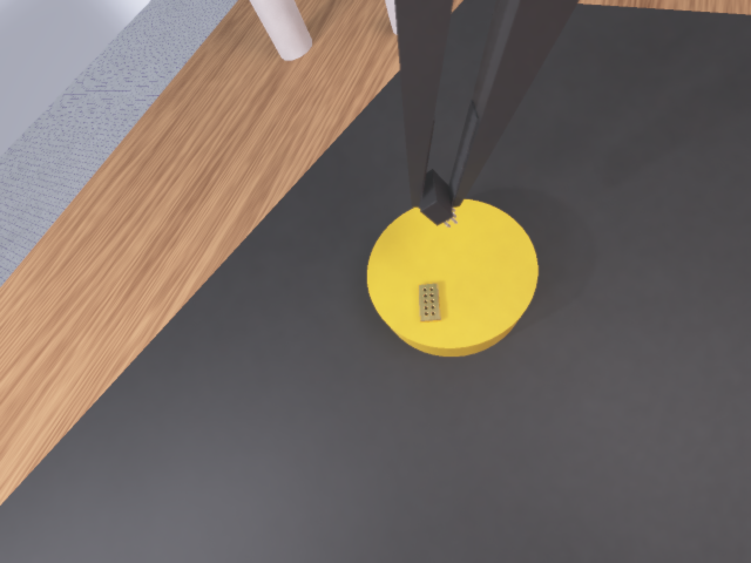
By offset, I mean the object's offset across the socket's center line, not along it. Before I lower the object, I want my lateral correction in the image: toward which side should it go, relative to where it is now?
The left.

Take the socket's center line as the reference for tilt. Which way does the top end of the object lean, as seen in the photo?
Left

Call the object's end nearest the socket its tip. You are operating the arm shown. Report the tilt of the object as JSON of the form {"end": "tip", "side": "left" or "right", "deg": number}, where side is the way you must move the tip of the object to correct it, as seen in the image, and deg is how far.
{"end": "tip", "side": "left", "deg": 30}

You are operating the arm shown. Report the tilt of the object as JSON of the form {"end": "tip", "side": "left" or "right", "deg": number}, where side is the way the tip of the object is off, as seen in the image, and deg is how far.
{"end": "tip", "side": "right", "deg": 30}

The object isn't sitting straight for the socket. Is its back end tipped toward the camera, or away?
Away

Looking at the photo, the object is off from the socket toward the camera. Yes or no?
No

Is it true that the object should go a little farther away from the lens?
No
